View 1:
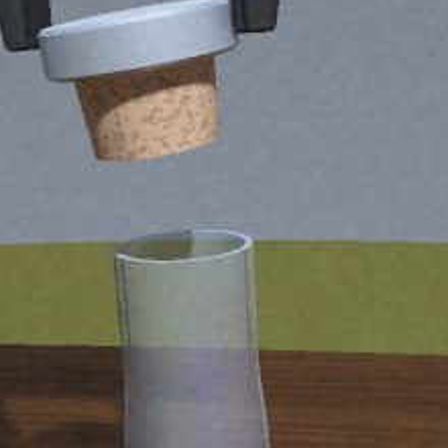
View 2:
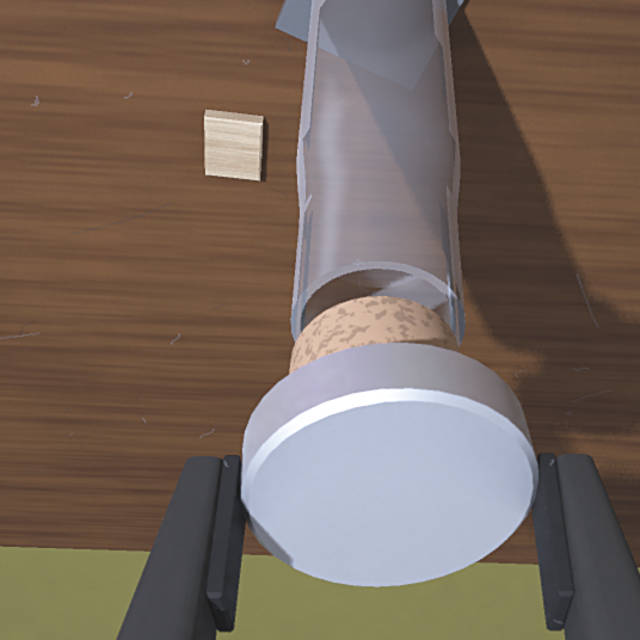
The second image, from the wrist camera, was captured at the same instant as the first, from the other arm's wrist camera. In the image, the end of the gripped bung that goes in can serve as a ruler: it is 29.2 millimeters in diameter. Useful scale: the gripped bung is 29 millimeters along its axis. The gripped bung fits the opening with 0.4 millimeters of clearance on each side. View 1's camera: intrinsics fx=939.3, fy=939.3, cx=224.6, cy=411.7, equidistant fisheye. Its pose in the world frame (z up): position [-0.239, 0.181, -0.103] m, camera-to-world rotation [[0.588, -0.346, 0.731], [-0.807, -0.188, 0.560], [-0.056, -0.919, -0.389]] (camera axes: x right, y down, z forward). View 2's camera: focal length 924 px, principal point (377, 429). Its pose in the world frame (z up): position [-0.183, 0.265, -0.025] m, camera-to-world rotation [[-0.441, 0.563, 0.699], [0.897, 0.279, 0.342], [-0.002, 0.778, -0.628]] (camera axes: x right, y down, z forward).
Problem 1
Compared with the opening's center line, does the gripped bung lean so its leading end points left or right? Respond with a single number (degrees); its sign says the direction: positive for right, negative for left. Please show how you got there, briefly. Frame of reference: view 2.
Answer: Leading end at (375, 364)
20 mm back along its center line: (386, 456)
If it were straight, that would be at (374, 465)
The difference has a component of 11.3 px right
At about 6.92 px/mm, that's 11.3 / 6.92 = 1.6 mm
Its back end leans asin(1.6 / 20) = 5° that way, so its leading end points left
Answer: -5
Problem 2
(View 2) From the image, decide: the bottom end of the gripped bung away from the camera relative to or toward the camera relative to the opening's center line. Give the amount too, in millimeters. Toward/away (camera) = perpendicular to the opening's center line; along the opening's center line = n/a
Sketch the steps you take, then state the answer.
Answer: View 2: leading end at (375, 364), opening at (378, 328)
View 1: leading end at (157, 144), opening at (182, 245)
Let g be the gap along the axis, d the offset away from view 2's camera, and s the offset to the right in view 2
s ≈ -0.5 mm
In view 2 it looks 5.7 mm out along the axis: 0.7 g + 0.71 d = 5.7
In view 1 it looks 22.0 mm out along the axis: 0.98 g + 0.21 d + 0.05 s = 22.0
Solving: g = 26.3 mm, d = -17.9 mm
Answer: 17.9 mm toward
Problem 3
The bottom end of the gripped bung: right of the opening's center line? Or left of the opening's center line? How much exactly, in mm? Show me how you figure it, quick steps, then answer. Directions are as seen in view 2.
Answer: Leading end at (375, 364), opening at (378, 328)
Gap along the axis ≈ 26.5 mm
Pushed straight in, it lands at (375, 254)
Its miss has a component of 2.5 px left
Scale that way ≈ 5.42 px/mm
Offset = 2.5 / 5.42 = 0.5 mm
Answer: 0.5 mm left
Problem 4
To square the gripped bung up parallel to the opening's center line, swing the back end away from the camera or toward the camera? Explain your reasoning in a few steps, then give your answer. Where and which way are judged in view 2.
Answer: If it were straight, the gripped bung would be seen about 47° from end-on
It's seen about 42° from end-on
Its back end leans 47 - 42 = 5° toward the camera, so its leading end points away from the camera
Answer: away
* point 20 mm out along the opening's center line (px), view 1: (176, 162)
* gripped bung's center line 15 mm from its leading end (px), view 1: (145, 76)
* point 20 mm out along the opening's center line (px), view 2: (377, 407)
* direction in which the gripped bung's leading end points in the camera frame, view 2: [-0.08, -0.71, 0.70]
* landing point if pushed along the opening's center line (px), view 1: (166, 264)
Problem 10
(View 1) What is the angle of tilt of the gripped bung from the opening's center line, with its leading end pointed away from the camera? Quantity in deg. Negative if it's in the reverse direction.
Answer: 4
